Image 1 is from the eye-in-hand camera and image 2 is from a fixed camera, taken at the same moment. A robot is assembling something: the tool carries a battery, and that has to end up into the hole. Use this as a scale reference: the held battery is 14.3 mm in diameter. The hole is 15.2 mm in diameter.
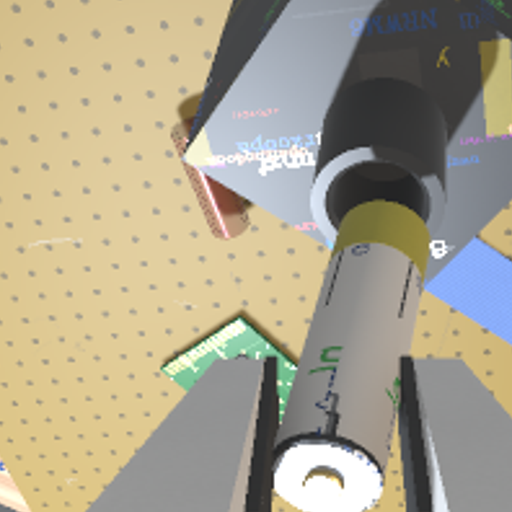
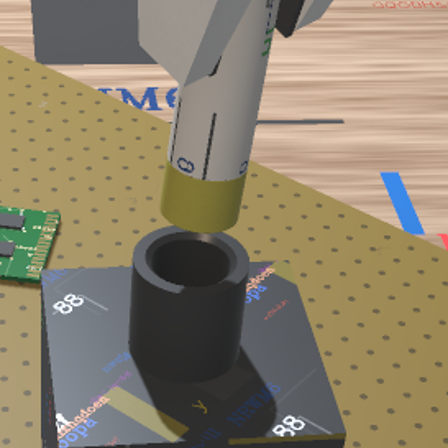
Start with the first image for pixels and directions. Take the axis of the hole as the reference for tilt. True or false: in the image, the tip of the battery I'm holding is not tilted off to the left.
True
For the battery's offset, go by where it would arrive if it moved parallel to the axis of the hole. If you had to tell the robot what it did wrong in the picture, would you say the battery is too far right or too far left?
I'd say it's too far right.
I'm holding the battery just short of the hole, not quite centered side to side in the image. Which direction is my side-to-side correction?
Leftward.
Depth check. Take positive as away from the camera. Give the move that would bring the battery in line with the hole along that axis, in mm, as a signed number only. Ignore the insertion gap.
+2.6
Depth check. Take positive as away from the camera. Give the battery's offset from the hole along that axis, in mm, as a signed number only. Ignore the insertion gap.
-2.6
